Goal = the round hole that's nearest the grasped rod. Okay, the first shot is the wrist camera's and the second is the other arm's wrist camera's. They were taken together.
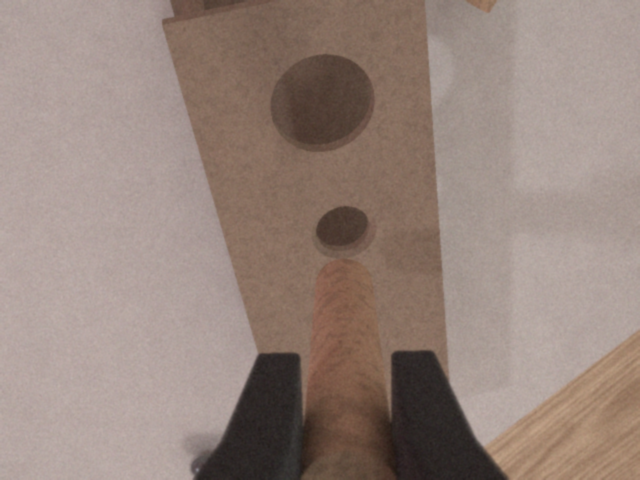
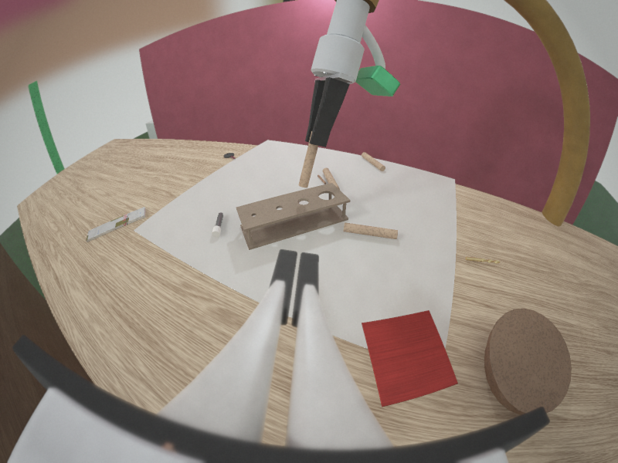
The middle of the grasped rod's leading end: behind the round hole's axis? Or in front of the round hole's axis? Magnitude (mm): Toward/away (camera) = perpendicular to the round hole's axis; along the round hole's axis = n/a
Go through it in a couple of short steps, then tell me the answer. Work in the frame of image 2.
Image 2: leading end at [303, 186], round hole at [303, 201]
Image 1: leading end at [344, 285], round hole at [344, 232]
Let g be the gap along the axis, d the offset away from image 2's camera, and s the offset to the right in image 2
s ≈ -0.1 mm
In image 2 it looks 20.7 mm out along the axis: 0.83 g + 0.55 d = 20.7
In image 1 it looks -3.7 mm across the axis (right is positive): -0.88 d + 0.48 s = -3.7
Solving: g = 22.2 mm, d = 4.2 mm
Answer: 4.2 mm behind

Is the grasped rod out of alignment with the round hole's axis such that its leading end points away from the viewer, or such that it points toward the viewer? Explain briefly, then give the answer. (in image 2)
If it were straight, the grasped rod would be seen about 60° from end-on
It's seen about 75° from end-on
Its tail end leans 75 - 60 = 15° away from the viewer, so its leading end points toward the viewer
Answer: Toward

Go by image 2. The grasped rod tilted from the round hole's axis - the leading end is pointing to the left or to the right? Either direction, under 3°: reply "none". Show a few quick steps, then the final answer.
Leading end at [303, 186]
50 mm back along its center line: [312, 150]
If it were straight, that would be at [301, 152]
The difference has a component of 10.4 px to the right
At about 0.78 px/mm, that's 10.4 / 0.78 = 13.3 mm
Its tail end leans asin(13.3 / 50) = 15° that way, so its leading end points to the left
Answer: Left
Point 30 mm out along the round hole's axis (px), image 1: [369, 309]
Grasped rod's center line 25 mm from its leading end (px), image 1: [345, 331]
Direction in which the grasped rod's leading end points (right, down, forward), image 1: [0.03, -0.30, 0.95]
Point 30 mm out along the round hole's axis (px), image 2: [303, 182]
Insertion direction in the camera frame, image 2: [0.02, 0.76, 0.65]
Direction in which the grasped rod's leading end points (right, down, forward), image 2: [-0.24, 0.88, 0.42]
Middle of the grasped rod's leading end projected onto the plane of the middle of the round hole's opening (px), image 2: [303, 199]
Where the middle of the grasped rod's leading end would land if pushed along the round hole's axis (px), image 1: [328, 231]

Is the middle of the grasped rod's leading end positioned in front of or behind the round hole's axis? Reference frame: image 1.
In front

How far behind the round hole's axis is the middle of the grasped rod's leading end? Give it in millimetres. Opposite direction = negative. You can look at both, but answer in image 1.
-1.9
